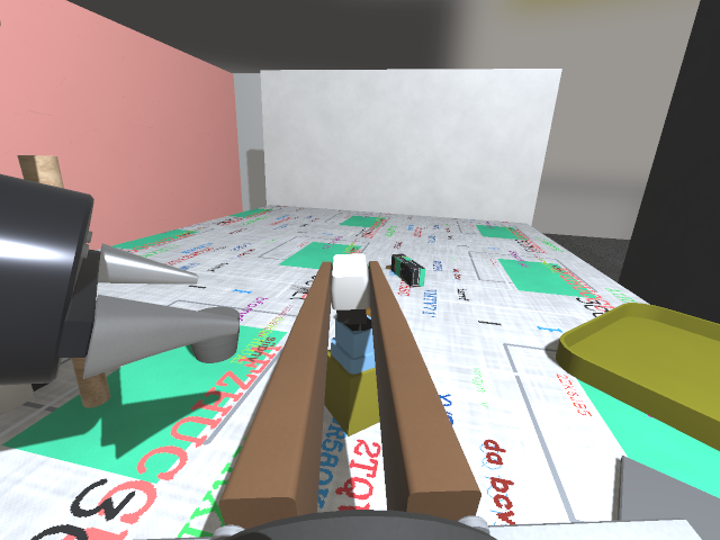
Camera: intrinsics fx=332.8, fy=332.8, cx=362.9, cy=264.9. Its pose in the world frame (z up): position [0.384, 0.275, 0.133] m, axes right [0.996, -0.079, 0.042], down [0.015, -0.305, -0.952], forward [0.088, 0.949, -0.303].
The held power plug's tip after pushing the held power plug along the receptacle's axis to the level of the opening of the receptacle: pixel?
(351, 321)
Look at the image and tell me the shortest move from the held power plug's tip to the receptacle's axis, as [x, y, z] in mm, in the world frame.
[3.6, -0.8, 0.0]
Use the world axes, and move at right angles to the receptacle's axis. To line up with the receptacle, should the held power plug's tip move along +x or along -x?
+x
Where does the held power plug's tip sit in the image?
(351, 313)
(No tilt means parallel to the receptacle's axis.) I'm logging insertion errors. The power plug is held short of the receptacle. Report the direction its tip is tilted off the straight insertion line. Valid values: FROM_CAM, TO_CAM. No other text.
FROM_CAM
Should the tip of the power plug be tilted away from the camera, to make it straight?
No
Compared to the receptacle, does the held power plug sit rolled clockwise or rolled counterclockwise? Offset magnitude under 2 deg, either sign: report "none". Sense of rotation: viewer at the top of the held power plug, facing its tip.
Clockwise
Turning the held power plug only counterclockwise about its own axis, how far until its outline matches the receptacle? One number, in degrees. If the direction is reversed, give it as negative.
31
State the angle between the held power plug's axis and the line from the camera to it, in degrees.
49
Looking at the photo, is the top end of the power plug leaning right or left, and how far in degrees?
Left, 3°
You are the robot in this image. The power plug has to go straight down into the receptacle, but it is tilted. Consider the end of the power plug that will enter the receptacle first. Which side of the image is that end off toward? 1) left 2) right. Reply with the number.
2
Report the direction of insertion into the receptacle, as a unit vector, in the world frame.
[0.00, 0.00, -1.00]
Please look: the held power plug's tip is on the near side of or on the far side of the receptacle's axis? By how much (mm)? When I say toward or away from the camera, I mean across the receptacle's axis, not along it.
0.5 mm to the far side
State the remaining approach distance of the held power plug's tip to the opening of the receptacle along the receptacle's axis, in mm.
4.7 mm
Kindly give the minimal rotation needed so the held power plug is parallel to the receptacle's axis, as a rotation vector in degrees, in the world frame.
[-15, 4, 0]
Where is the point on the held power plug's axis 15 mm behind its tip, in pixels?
(350, 289)
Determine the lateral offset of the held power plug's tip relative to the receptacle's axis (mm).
3.7
